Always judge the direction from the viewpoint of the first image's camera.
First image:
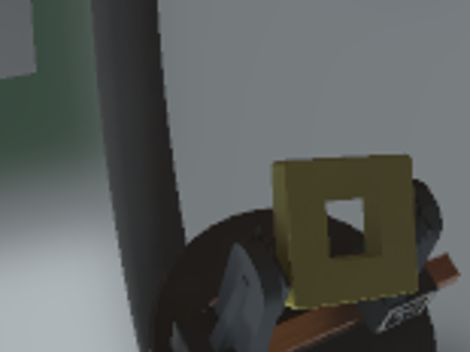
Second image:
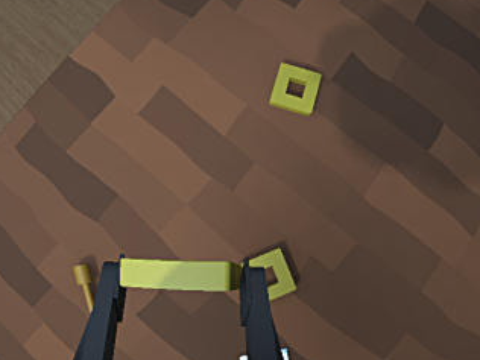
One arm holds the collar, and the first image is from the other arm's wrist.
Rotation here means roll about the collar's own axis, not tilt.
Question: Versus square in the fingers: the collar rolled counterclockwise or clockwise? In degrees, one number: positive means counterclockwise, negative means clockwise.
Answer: -13.4

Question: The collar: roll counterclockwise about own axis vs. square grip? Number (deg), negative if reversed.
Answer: -13.4

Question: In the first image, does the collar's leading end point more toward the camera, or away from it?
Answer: Toward
